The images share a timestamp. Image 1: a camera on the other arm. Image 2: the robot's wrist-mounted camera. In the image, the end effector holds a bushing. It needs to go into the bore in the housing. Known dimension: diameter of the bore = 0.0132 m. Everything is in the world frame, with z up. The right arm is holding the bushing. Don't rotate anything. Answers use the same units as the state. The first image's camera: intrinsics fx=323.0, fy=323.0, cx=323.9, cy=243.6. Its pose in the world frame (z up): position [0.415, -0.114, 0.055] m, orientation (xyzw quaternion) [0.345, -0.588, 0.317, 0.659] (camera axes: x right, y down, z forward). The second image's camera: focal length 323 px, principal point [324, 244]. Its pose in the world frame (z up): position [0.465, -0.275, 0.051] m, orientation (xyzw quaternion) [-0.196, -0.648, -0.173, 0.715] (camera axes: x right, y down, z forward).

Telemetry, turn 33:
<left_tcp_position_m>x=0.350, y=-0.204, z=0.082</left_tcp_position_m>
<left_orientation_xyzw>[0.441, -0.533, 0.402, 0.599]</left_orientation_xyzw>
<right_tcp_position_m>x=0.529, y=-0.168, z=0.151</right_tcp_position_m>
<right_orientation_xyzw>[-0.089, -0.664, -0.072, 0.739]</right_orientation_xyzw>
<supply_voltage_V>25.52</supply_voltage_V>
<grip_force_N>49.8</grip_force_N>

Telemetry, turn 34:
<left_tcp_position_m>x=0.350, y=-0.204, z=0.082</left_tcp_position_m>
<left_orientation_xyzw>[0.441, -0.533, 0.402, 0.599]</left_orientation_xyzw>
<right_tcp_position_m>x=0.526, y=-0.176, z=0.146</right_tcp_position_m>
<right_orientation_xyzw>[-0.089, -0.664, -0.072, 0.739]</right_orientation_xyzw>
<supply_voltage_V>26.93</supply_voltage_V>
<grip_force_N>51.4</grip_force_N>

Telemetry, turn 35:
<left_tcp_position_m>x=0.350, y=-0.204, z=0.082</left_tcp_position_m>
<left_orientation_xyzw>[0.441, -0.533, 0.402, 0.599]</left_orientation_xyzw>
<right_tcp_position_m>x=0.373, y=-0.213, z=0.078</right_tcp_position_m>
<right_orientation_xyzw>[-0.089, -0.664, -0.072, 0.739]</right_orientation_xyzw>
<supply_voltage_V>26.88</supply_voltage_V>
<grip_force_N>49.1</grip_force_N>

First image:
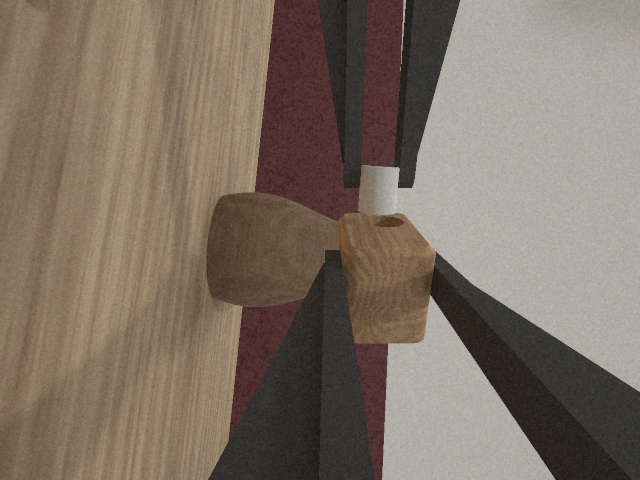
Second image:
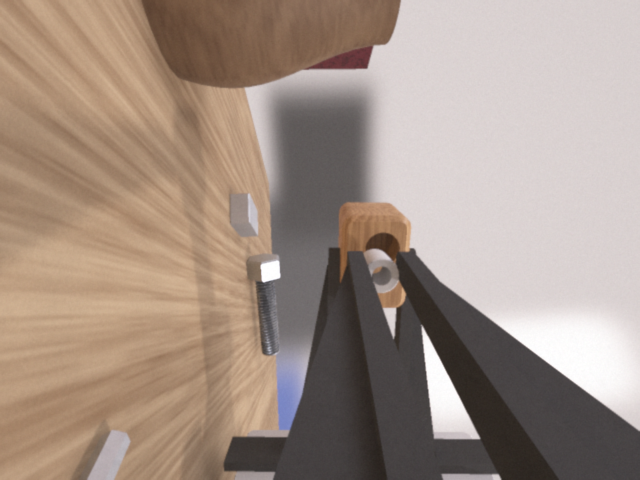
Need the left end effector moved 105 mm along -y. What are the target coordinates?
x=0.350, y=-0.309, z=0.082
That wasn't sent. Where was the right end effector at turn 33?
x=0.529, y=-0.168, z=0.151
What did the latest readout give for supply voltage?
26.88 V
